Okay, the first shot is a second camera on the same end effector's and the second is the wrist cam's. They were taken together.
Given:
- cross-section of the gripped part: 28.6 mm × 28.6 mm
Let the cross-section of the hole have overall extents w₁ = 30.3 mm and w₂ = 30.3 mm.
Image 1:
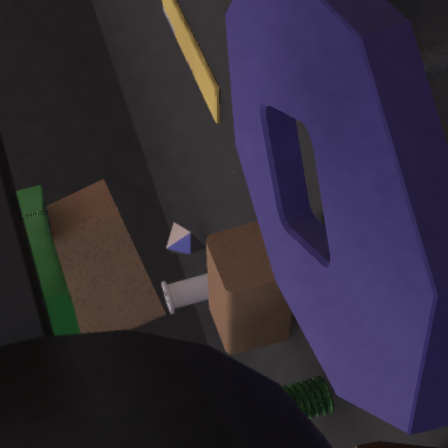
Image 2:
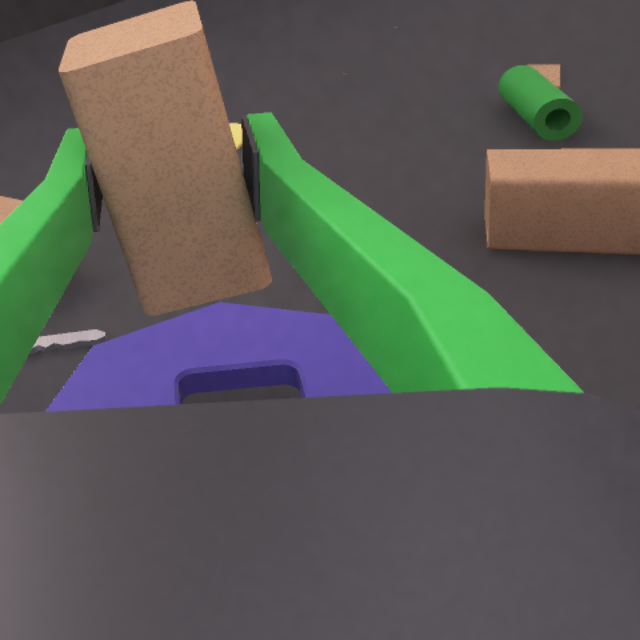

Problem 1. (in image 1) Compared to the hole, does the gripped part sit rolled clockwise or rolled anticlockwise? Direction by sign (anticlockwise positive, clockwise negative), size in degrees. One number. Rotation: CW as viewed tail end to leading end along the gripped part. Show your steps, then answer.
Across its leading end, its midline runs from (109, 191) to (156, 293)
Matched to the hole, that would run from (109, 191) to (156, 293)
So it's rolled about 0°
So: 0
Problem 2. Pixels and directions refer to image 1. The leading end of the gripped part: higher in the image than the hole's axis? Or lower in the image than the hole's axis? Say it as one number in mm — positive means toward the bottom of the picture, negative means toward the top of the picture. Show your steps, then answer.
Leading end at (133, 244), hole at (293, 182)
Gap along the axis ≈ 36.1 mm
Pushed straight in, it lands at (289, 198)
Its miss has a component of 14.5 px toward the bottom of the picture
Scale that way ≈ 4.47 px/mm
Offset = 14.5 / 4.47 = 3.2 mm
So: 3.2
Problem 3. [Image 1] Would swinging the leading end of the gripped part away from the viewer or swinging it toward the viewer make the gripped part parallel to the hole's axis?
away
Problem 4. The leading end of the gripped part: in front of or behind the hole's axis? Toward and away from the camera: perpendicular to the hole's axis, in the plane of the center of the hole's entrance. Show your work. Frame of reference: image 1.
Image 1: leading end at (133, 244), hole at (293, 182)
Image 2: leading end at (203, 268), hole at (242, 405)
Let g be the gap along the axis, d the offset away from image 1's camera, and s the offset downward in image 1
s ≈ 3.3 mm
In image 1 it looks 36.4 mm out along the axis: 0.96 g + 0.26 d = 36.4
In image 2 it looks -5.4 mm across the axis (right is positive): -0.4 d - 0.92 s = -5.4
Solving: g = 36.3 mm, d = 5.9 mm
So: behind
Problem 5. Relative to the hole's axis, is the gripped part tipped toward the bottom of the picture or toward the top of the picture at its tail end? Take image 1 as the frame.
down
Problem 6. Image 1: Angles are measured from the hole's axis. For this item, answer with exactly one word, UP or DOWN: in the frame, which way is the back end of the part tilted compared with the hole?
DOWN
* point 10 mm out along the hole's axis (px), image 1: (247, 195)
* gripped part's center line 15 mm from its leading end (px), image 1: (75, 270)
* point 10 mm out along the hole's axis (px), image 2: (239, 371)
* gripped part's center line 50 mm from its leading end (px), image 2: (139, 65)
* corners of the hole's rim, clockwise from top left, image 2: (177, 371), (296, 360), (319, 444), (182, 456)
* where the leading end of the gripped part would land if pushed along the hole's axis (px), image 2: (219, 394)
